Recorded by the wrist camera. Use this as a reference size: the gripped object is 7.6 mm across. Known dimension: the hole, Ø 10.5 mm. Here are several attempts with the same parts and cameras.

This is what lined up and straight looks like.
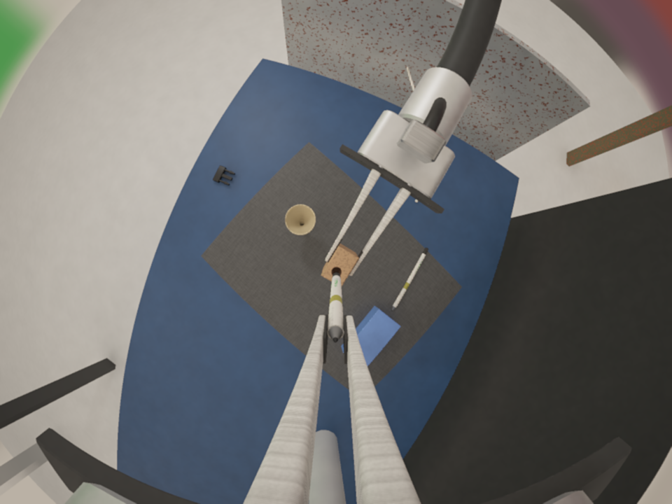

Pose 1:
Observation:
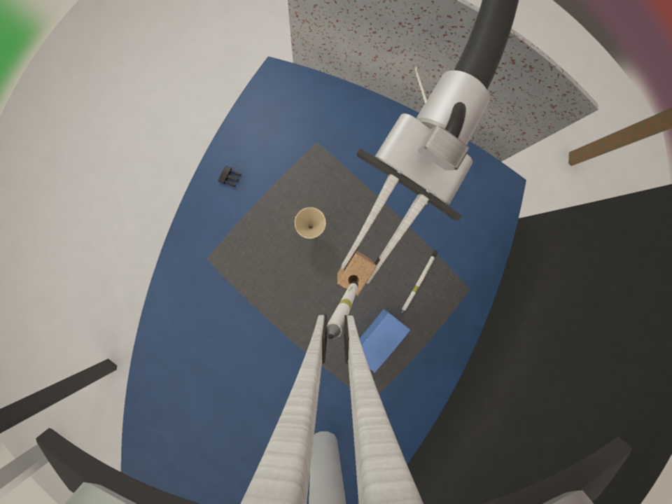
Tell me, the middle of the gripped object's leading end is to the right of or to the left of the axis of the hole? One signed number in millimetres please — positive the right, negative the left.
-0.1
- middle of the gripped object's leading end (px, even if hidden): (354, 285)
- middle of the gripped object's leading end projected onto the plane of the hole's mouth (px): (353, 281)
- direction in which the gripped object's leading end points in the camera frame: [0.14, -0.04, 0.99]

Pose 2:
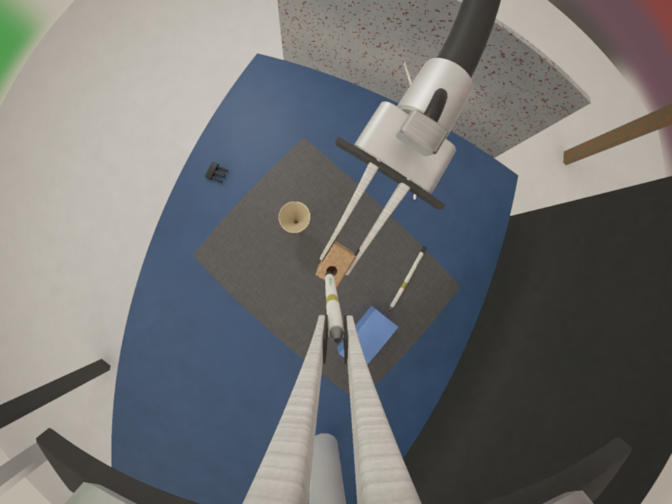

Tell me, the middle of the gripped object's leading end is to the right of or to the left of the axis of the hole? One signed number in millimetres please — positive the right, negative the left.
-2.5
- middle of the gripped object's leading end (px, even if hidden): (329, 275)
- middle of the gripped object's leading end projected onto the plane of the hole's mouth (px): (329, 273)
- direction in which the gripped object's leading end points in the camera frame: [-0.05, -0.12, 0.99]

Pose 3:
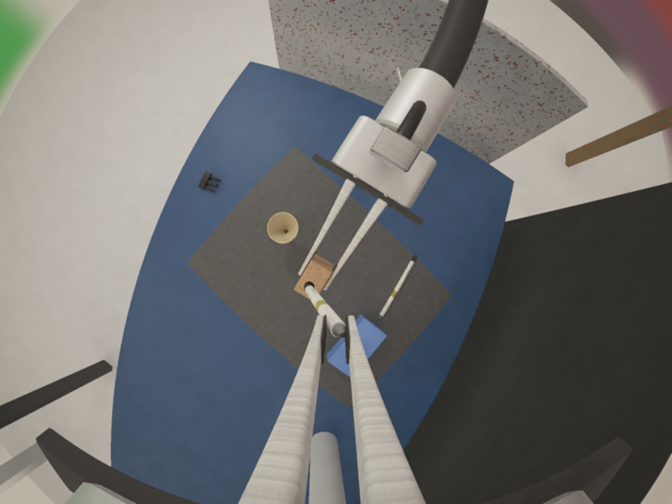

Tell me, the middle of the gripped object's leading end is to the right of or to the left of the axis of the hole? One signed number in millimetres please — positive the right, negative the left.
0.5
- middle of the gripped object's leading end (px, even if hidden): (308, 287)
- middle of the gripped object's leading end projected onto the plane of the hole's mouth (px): (309, 284)
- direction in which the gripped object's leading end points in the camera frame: [-0.21, -0.02, 0.98]

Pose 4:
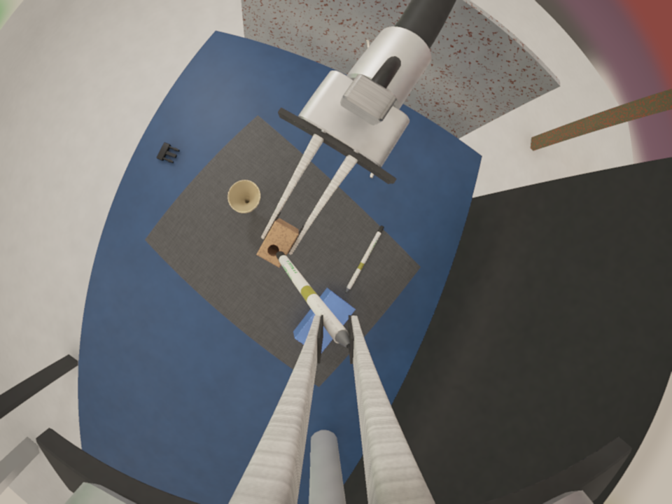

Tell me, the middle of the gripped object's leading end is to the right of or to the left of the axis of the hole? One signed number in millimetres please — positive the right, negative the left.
5.9
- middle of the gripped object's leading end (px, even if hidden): (280, 254)
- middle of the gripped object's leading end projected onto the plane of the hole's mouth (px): (280, 254)
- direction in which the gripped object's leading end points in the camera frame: [-0.39, -0.28, 0.88]

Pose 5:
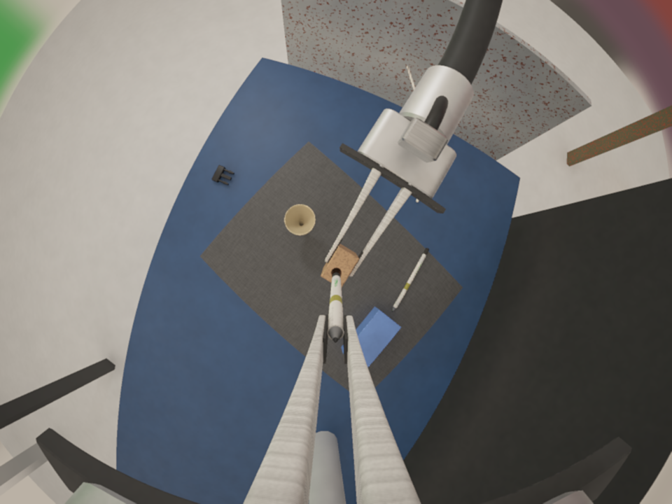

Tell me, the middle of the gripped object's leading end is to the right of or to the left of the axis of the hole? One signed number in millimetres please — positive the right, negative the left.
0.0
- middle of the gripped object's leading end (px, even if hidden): (336, 276)
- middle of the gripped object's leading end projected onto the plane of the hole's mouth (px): (336, 272)
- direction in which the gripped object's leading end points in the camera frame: [0.00, -0.10, 0.99]
